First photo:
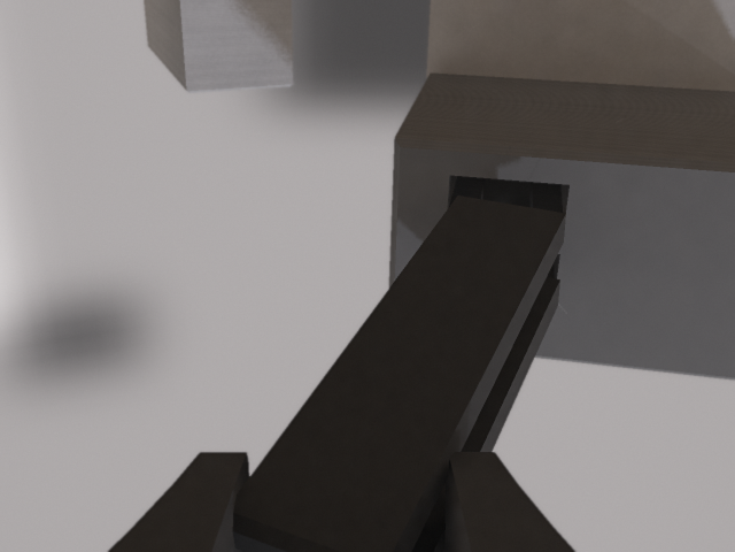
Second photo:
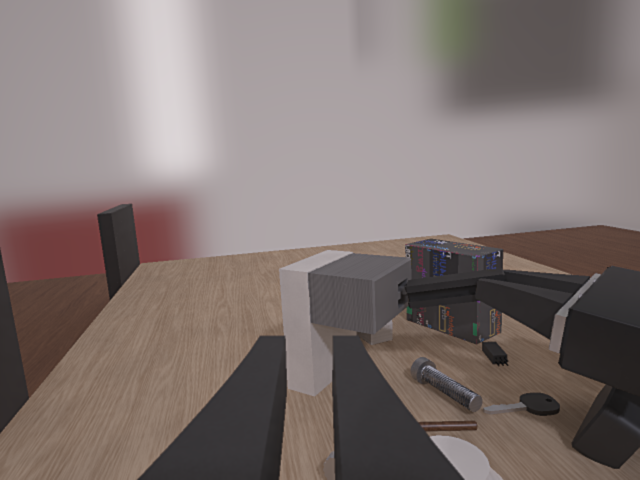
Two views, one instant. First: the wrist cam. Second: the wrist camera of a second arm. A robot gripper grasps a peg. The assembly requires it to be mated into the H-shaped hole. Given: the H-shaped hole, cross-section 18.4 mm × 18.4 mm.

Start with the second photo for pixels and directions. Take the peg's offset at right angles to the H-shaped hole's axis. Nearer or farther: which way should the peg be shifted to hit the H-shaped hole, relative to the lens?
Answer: Farther
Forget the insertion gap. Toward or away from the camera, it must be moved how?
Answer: Away from the camera
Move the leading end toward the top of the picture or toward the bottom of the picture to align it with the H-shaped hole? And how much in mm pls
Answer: 0 mm
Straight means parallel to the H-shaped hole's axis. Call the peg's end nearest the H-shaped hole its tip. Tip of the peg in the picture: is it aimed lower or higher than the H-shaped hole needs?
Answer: lower
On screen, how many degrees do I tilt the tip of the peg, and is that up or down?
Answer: 14°, up
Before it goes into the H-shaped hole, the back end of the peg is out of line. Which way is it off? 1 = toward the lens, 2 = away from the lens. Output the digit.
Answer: 2
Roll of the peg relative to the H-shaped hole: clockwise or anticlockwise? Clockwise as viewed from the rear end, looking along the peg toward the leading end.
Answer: anticlockwise
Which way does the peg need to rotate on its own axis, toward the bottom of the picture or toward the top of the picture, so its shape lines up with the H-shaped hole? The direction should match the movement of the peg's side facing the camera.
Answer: up
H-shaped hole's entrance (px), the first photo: [503, 235]
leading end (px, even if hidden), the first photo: [510, 247]
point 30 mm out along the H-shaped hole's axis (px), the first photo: [495, 324]
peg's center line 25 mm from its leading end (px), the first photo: [455, 343]
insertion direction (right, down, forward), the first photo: [0.18, -0.42, 0.89]
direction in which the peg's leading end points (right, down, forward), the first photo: [0.42, -0.53, 0.73]
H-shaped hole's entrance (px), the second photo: [402, 293]
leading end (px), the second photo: [407, 294]
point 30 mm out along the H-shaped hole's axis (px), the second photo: [443, 298]
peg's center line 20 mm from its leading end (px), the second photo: [435, 290]
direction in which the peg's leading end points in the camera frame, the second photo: [-0.93, 0.16, 0.34]
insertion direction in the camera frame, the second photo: [-0.84, -0.05, 0.54]
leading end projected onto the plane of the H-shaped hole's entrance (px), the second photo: [402, 293]
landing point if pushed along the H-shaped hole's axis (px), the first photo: [511, 236]
